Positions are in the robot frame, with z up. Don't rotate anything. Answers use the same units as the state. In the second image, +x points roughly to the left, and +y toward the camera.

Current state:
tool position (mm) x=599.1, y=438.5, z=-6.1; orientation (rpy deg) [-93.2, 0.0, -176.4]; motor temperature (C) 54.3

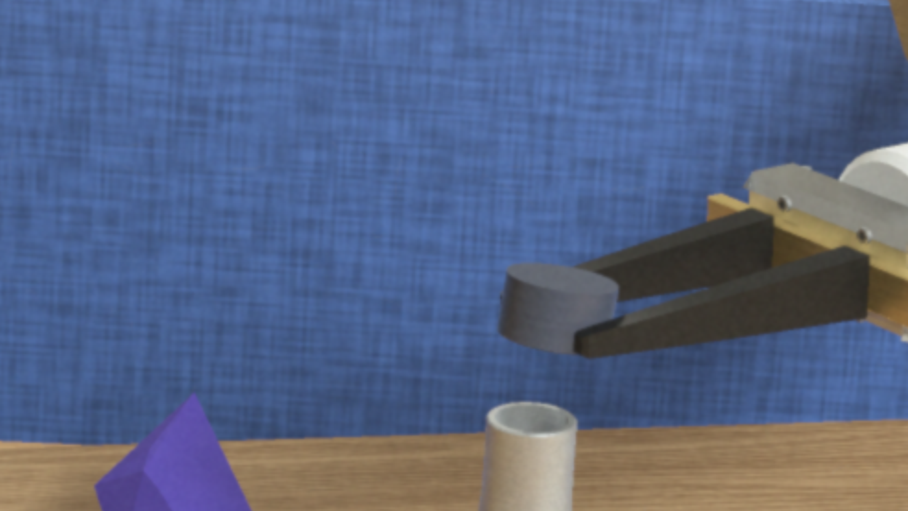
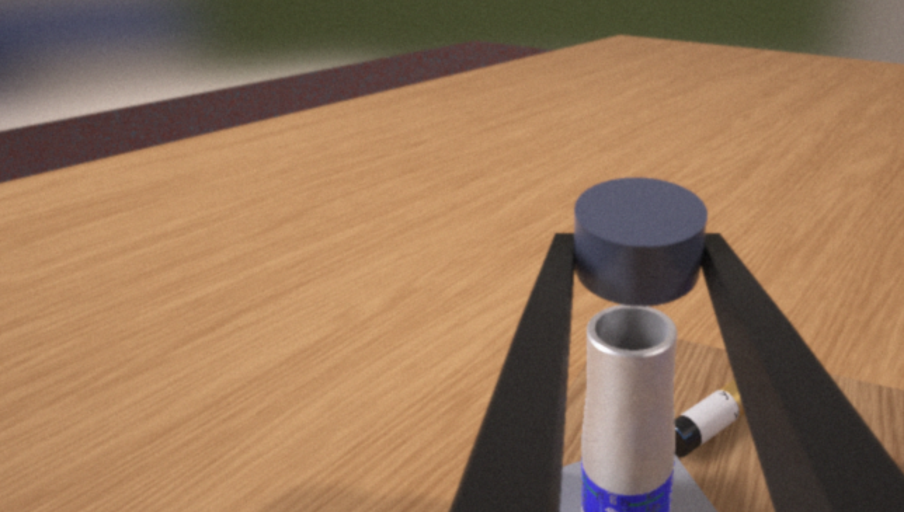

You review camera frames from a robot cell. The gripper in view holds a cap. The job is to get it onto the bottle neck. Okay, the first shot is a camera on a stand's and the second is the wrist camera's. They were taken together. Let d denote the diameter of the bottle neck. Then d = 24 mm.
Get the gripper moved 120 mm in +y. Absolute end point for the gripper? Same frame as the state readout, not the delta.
x=599.1, y=558.5, z=-6.1
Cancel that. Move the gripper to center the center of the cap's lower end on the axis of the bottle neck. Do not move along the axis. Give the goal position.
x=599.8, y=433.2, z=-6.1
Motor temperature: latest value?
54.3 C
